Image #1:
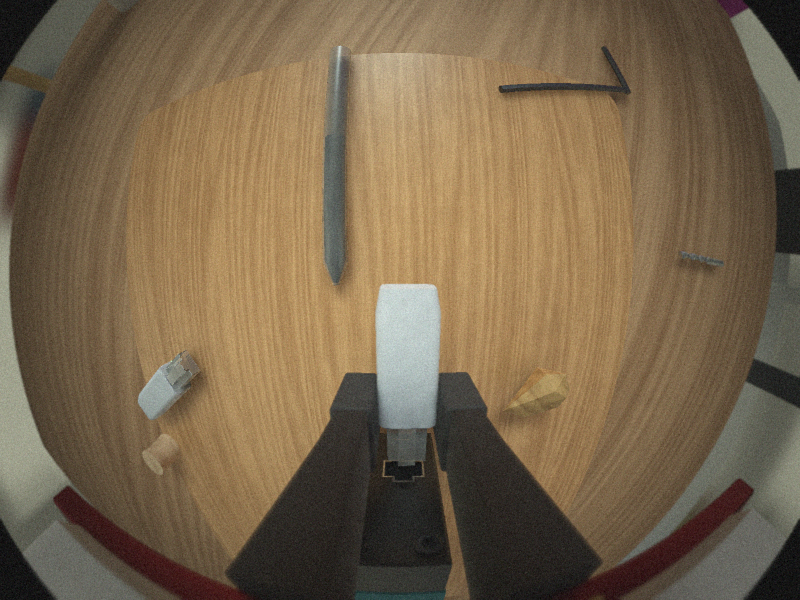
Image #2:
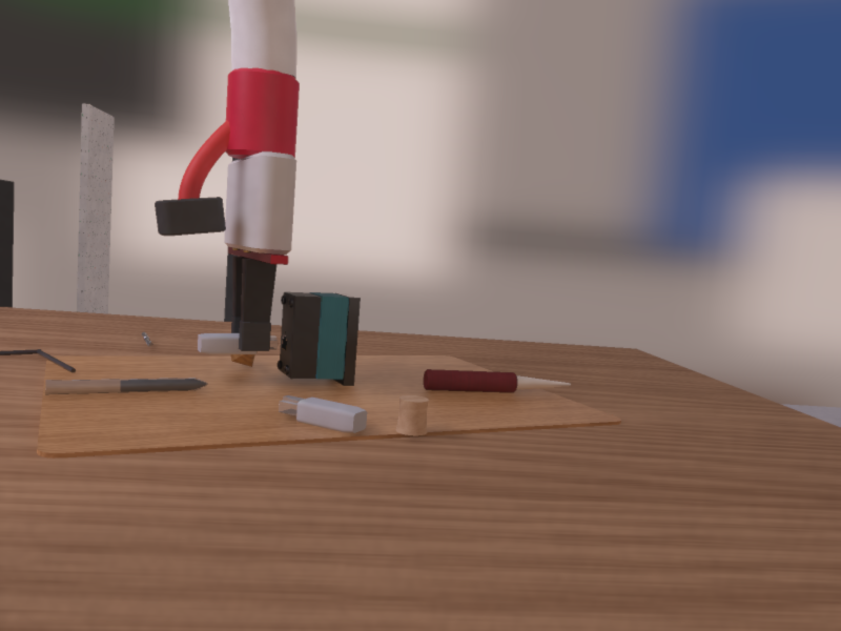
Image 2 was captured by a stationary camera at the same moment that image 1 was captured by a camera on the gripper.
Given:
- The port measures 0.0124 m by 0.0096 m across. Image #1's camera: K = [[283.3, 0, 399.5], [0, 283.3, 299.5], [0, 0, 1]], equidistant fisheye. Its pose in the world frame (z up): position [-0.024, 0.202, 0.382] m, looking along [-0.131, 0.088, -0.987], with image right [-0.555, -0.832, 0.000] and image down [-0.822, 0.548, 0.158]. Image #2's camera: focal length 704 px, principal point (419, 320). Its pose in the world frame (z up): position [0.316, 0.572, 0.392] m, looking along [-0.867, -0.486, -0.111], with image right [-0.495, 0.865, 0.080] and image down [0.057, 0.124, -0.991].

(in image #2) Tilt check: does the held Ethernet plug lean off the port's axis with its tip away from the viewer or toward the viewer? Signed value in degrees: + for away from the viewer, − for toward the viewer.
0
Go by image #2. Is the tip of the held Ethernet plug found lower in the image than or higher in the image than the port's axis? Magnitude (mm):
0 mm
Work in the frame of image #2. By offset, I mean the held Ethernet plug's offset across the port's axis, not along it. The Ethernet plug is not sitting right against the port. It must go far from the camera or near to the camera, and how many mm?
Near to the camera, by 1 mm.
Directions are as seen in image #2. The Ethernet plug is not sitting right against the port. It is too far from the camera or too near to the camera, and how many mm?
Too far from the camera, by 1 mm.
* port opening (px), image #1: (403, 468)
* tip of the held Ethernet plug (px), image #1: (406, 455)
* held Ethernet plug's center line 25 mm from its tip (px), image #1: (407, 388)
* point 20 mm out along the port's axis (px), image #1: (403, 420)
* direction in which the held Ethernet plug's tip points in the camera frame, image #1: [0.00, 0.99, 0.16]
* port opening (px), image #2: (284, 344)
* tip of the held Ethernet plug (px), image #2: (275, 344)
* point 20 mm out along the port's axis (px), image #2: (257, 344)
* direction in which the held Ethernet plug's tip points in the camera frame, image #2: [0.89, 0.02, 0.45]
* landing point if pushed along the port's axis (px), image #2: (284, 344)
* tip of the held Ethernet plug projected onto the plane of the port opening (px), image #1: (406, 468)
